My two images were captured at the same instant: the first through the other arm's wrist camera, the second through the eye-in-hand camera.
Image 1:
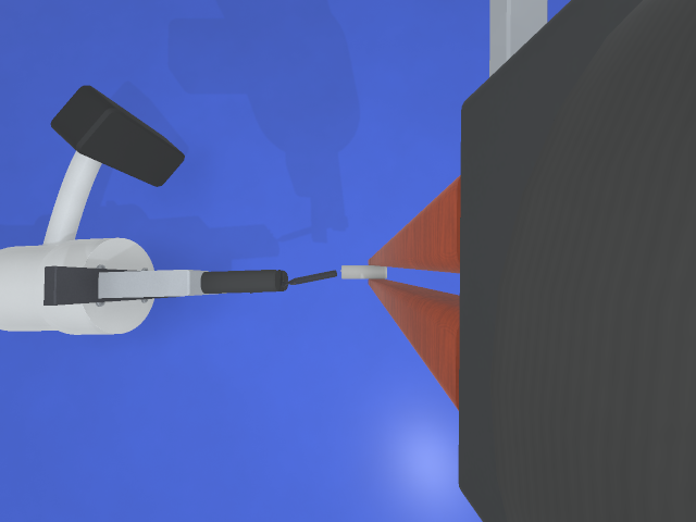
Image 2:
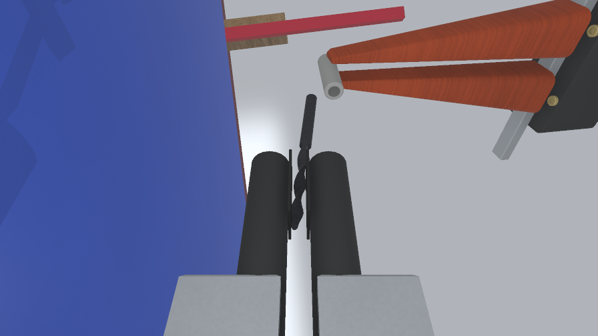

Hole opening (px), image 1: [341, 272]
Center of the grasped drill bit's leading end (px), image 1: [336, 273]
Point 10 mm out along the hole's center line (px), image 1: [322, 272]
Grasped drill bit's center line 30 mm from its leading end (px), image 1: [286, 283]
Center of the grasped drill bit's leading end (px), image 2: [311, 97]
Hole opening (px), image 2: [334, 91]
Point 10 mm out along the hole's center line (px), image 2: [337, 106]
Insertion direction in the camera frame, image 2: [-0.06, -0.66, 0.74]
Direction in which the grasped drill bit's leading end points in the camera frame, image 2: [0.11, -0.78, 0.61]
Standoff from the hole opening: 3.2 mm
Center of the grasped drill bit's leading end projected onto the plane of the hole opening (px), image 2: [310, 92]
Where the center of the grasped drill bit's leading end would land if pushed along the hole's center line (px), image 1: [342, 273]

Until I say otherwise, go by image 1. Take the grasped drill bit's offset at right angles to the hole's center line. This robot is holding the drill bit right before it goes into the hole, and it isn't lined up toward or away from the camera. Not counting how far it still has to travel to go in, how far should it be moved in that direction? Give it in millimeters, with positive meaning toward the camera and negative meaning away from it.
+8.6 mm

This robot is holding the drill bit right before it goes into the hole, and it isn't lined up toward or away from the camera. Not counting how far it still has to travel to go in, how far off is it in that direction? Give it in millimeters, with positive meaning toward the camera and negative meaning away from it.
-8.6 mm

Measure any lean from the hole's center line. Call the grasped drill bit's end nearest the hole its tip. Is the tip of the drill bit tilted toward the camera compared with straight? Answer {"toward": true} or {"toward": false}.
{"toward": true}

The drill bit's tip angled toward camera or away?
toward

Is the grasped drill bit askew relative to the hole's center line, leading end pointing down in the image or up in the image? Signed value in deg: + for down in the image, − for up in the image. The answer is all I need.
-10.4

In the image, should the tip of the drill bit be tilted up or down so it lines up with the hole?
down

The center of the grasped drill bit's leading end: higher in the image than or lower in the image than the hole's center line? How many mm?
Lower, 0.5 mm

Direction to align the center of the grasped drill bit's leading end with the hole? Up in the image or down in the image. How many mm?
Up, 0.5 mm

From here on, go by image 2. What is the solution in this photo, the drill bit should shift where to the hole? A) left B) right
B

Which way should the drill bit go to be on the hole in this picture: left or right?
right

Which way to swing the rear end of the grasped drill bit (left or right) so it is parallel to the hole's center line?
Right
